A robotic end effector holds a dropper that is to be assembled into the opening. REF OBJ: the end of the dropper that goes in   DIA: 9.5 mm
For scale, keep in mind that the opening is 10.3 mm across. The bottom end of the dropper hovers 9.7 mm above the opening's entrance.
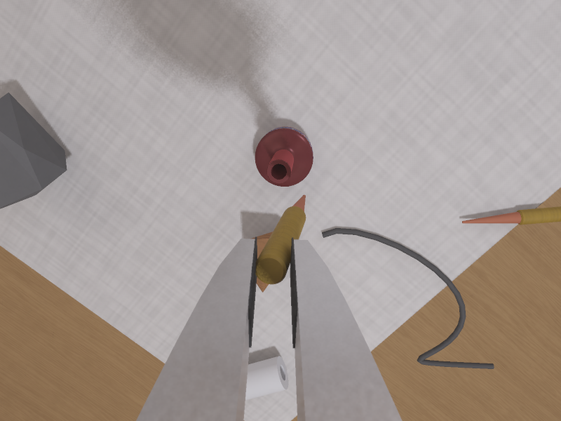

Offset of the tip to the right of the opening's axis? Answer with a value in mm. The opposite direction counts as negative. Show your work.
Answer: Tip at [304, 196], opening at [278, 171]
Gap along the axis ≈ 9.7 mm
Pushed straight in, it lands at [304, 192]
Its miss has a component of 25.8 px to the right
Scale that way ≈ 1.53 px/mm
Offset = 25.8 / 1.53 = 16.9 mm
Answer: 16.9

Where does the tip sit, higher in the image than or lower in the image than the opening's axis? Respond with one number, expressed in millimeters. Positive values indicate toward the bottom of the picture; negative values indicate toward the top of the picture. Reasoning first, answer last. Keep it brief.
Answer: Tip at [304, 196], opening at [278, 171]
Gap along the axis ≈ 9.7 mm
Pushed straight in, it lands at [304, 192]
Its miss has a component of 20.0 px toward the bottom of the picture
Scale that way ≈ 1.49 px/mm
Offset = 20.0 / 1.49 = 13.4 mm
Answer: 13.4

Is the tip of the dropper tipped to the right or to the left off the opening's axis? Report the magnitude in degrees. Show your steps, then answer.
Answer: Tip at [304, 196]
50 mm back along its center line: [292, 220]
If it were straight, that would be at [302, 222]
The difference has a component of 10.1 px to the left
At about 1.97 px/mm, that's 10.1 / 1.97 = 5.1 mm
Its back end leans asin(5.1 / 50) = 6° that way, so its tip points to the right
Answer: 6 degrees right
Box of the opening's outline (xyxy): [270, 164, 286, 179]
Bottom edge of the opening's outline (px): [278, 179]
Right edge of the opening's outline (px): [286, 171]
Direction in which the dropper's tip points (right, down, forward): [0.17, -0.28, 0.94]
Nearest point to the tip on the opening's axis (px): [277, 174]
